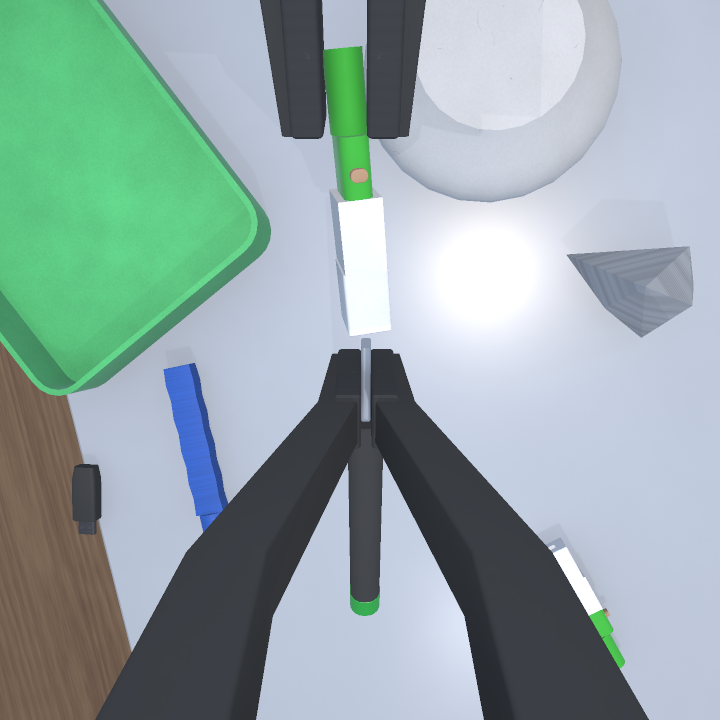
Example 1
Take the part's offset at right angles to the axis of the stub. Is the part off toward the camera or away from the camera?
toward the camera

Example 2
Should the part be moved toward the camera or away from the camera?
away from the camera

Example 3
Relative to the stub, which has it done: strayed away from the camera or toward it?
toward

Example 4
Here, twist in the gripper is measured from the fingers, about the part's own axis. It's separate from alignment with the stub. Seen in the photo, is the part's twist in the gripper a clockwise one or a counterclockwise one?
It's a counterclockwise twist.

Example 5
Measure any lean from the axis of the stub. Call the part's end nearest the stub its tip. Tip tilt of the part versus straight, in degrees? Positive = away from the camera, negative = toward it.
-3°

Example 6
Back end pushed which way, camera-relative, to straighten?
Toward the camera.

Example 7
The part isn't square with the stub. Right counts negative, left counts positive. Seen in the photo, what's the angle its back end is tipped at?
5°

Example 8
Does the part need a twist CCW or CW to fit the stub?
It needs a 10° twist CW.

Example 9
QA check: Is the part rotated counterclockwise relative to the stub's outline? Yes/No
Yes

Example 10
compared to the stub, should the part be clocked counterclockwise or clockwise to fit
clockwise
